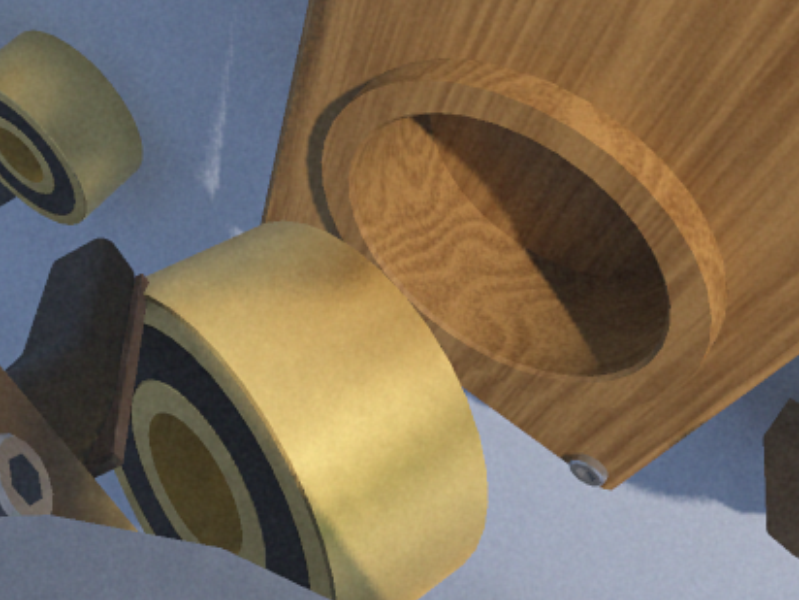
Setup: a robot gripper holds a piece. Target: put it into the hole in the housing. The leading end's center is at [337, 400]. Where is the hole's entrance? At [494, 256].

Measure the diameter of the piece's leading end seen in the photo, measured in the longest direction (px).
396 px
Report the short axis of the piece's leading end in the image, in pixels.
199 px
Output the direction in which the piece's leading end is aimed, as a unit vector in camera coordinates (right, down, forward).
[0.79, -0.35, 0.50]
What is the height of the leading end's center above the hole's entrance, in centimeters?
3.09 cm
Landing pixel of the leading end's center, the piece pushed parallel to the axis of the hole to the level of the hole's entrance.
[473, 229]
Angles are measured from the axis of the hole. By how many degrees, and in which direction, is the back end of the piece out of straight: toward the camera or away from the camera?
9°, toward the camera
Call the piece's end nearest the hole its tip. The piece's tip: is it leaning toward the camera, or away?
away
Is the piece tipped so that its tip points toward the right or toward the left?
Its tip points toward the right.
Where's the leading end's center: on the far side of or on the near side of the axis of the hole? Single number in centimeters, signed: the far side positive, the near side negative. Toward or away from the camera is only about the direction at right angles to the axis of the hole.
-0.19
